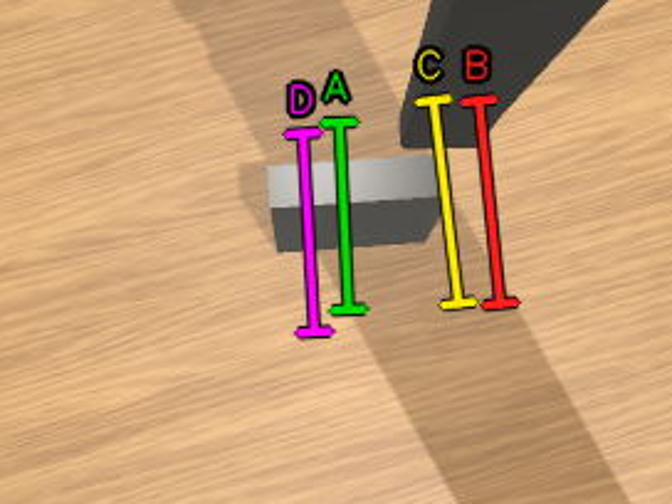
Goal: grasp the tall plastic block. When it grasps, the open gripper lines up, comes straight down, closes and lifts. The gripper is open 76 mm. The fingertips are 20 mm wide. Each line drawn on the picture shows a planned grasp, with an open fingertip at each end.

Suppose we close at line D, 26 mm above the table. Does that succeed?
Yes.
